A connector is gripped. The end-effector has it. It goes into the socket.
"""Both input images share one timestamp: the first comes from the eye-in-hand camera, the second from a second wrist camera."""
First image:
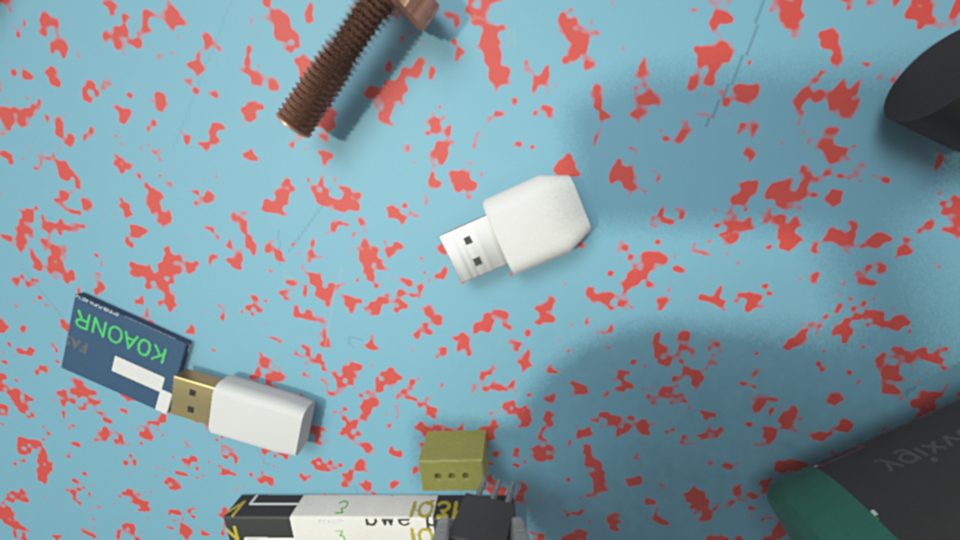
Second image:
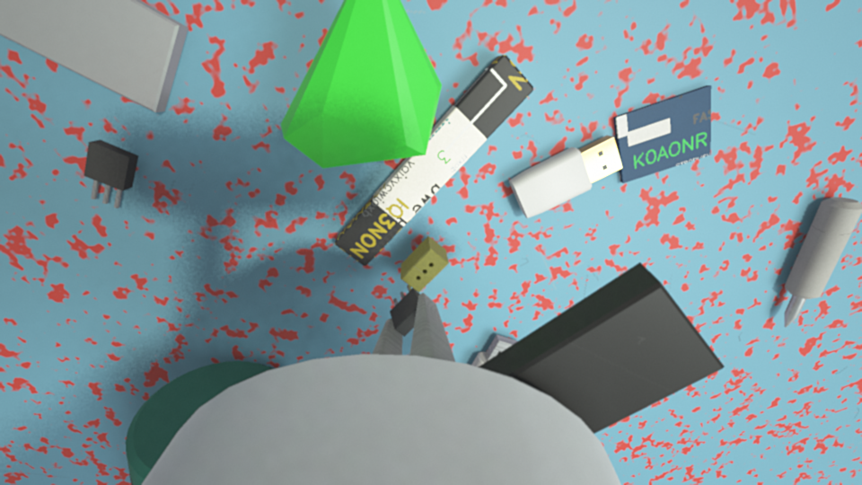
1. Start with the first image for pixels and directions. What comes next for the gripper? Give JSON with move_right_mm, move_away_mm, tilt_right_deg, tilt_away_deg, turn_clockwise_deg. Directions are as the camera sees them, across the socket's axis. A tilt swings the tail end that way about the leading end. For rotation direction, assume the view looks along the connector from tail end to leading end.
{"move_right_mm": -11.6, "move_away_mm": 1.3, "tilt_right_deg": 12, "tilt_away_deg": 1, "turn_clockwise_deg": -5}

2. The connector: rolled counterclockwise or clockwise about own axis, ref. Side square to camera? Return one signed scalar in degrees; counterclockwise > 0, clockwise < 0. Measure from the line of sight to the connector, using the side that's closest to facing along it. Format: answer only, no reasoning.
15
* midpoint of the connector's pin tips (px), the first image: (498, 481)
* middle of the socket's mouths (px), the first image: (451, 476)
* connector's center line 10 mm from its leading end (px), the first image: (488, 512)
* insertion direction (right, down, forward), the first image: [0.08, -0.24, 0.97]
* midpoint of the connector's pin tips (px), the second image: (401, 293)
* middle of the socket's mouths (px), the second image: (424, 271)
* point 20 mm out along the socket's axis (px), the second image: (427, 302)
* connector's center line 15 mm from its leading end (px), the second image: (409, 312)
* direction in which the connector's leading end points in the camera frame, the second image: [-0.24, -0.30, 0.92]
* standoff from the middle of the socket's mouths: 1 mm
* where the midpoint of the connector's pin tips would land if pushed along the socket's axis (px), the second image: (401, 291)
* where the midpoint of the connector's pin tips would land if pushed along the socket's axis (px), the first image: (498, 478)

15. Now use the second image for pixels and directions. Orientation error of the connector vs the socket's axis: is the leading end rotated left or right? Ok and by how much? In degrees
left, 10°

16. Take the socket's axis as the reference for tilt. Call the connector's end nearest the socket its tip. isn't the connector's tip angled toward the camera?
no

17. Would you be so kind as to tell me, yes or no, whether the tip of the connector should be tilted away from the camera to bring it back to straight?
No
